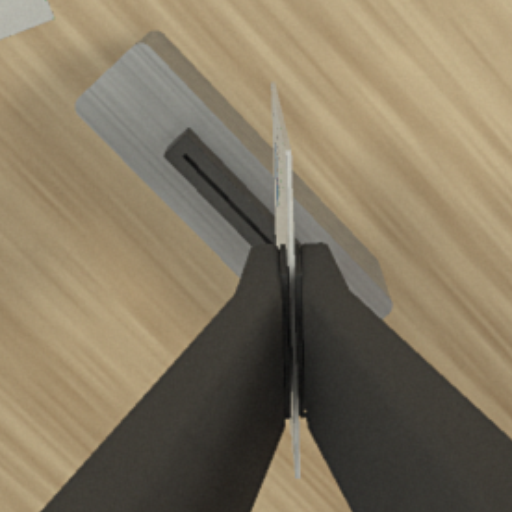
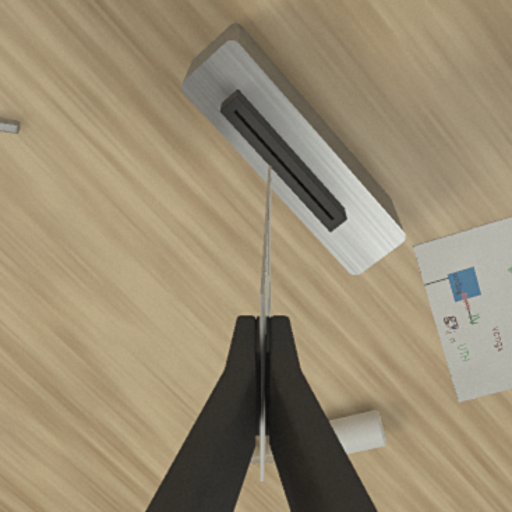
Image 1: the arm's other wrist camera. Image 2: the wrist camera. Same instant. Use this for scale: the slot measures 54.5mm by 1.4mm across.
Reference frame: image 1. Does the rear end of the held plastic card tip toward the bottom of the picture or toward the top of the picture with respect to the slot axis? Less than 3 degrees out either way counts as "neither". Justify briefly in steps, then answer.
Leading end at (276, 198)
50 mm back along its center line: (284, 257)
If it were straight, that would be at (279, 262)
The difference has a component of 4.5 px toward the top of the picture
At about 5.08 px/mm, that's 4.5 / 5.08 = 0.9 mm
Its rear end leans asin(0.9 / 50) = 1° that way, so its leading end points toward the bottom of the picture
Answer: neither

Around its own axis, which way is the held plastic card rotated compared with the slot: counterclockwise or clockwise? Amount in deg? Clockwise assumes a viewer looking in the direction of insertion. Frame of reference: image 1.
41 degrees clockwise

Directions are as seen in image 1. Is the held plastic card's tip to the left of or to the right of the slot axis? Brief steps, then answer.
Leading end at (276, 198), slot at (256, 229)
Gap along the axis ≈ 31.3 mm
Pushed straight in, it lands at (275, 169)
Its miss has a component of 20.4 px right
Scale that way ≈ 3.83 px/mm
Offset = 20.4 / 3.83 = 5.3 mm
Answer: Right

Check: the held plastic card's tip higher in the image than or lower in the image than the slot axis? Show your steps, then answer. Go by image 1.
Leading end at (276, 198), slot at (256, 229)
Gap along the axis ≈ 31.3 mm
Pushed straight in, it lands at (275, 169)
Its miss has a component of 59.3 px toward the top of the picture
Scale that way ≈ 3.7 px/mm
Offset = 59.3 / 3.7 = 16.0 mm
Answer: Higher

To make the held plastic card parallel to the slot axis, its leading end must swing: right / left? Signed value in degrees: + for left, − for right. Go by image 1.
-1
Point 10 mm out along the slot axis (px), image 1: (255, 239)
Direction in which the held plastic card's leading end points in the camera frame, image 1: [-0.07, -0.25, 0.97]
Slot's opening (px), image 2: (285, 166)
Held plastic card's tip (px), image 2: (269, 242)
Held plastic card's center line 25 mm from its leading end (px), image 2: (267, 276)
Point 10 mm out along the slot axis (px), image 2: (285, 176)
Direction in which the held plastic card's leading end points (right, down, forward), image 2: [0.07, -0.44, 0.90]
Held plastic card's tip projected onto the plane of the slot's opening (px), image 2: (269, 208)

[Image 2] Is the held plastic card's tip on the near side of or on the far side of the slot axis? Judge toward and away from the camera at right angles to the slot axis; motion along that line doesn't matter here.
Far side

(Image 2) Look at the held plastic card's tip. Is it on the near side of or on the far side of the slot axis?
Far side
